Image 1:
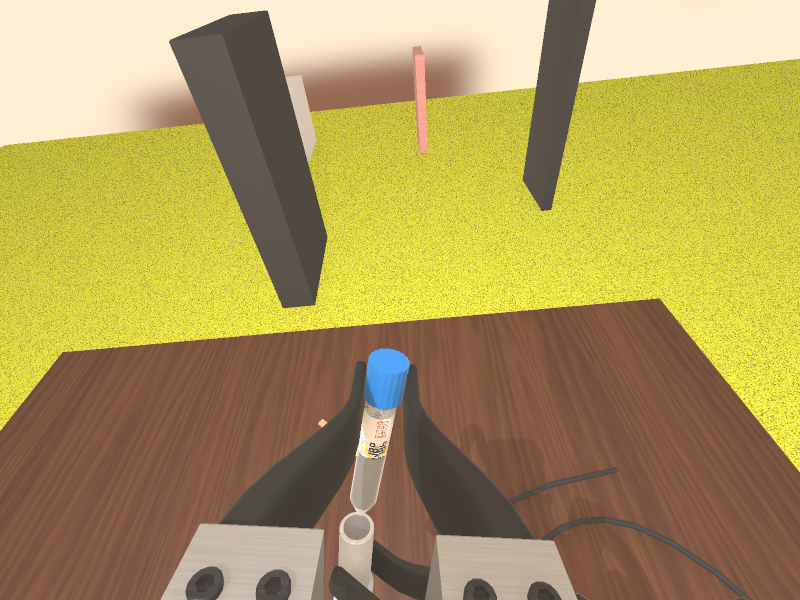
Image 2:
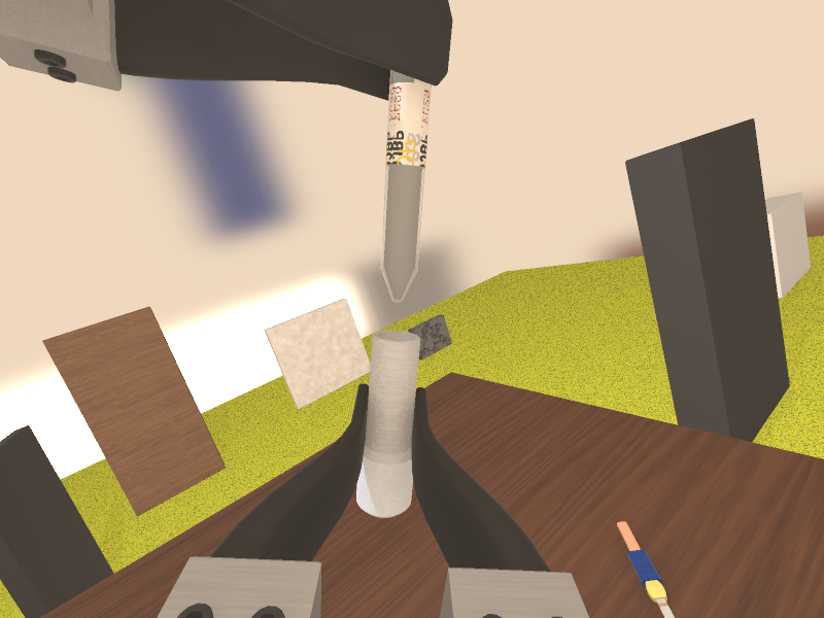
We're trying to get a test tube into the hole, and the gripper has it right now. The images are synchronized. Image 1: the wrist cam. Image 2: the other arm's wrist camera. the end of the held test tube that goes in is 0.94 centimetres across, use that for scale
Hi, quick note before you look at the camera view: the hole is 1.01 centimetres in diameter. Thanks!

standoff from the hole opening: 9 mm
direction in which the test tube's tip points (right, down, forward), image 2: [-0.07, 0.96, 0.26]
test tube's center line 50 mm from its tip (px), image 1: (380, 407)
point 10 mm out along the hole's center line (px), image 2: (399, 299)
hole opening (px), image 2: (396, 335)
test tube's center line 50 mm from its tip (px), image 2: (410, 88)
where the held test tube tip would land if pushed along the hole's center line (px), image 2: (394, 336)
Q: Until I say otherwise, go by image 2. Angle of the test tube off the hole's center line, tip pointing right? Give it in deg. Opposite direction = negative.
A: 0.9
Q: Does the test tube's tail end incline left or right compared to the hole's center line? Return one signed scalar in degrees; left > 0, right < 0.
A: 0.9
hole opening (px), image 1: (356, 526)
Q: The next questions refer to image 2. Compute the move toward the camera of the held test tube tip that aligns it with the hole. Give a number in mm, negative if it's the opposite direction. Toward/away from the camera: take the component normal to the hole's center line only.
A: -2
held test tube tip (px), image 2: (397, 301)
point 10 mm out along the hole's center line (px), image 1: (358, 507)
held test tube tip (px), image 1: (360, 512)
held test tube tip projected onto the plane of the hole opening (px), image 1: (359, 530)
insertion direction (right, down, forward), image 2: [-0.08, 0.98, 0.16]
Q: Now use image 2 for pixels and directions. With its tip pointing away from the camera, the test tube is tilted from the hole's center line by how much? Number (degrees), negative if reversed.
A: 6.1
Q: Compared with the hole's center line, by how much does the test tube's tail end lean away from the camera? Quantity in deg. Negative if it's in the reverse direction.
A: -6.1
